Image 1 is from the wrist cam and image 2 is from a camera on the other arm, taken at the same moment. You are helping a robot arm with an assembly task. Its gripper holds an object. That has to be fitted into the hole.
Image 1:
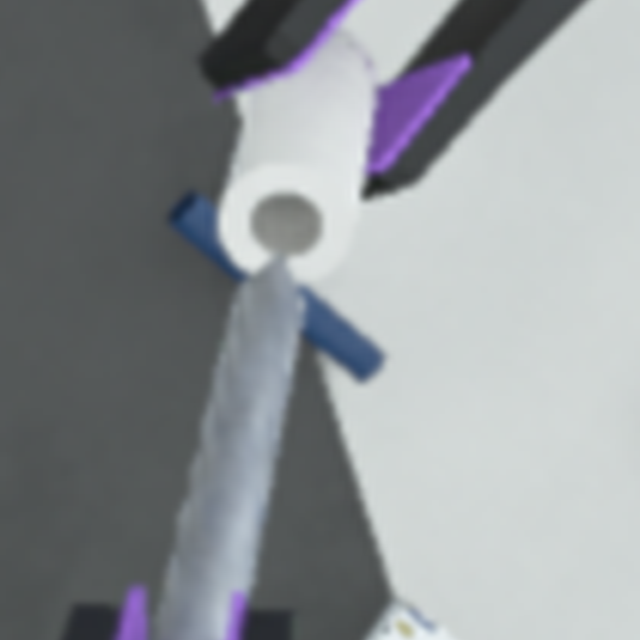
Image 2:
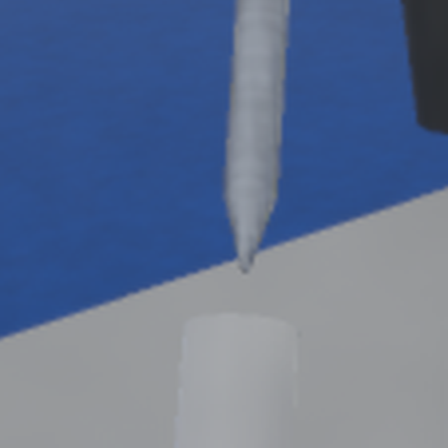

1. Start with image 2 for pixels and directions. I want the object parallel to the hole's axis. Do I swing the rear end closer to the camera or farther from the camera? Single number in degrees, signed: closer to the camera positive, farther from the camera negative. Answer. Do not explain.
0.0
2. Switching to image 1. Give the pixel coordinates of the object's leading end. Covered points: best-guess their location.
[279, 256]
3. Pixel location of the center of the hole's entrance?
[286, 224]
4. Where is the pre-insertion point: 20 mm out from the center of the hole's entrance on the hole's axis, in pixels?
[261, 340]
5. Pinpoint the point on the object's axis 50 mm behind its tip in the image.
[201, 614]
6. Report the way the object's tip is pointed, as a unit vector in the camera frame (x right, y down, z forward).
[0.05, -0.46, 0.89]
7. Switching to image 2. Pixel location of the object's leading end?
[245, 271]
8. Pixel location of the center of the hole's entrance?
[241, 328]
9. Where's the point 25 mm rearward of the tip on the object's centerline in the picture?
[260, 40]
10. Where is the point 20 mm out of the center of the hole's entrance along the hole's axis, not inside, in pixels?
[254, 138]
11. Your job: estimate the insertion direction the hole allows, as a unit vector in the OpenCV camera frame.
[-0.04, 0.96, -0.28]
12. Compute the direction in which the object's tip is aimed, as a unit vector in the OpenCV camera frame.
[-0.04, 0.96, -0.28]
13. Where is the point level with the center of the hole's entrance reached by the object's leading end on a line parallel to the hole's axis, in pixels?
[241, 328]
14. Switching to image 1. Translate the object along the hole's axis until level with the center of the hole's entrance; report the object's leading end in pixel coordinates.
[286, 224]
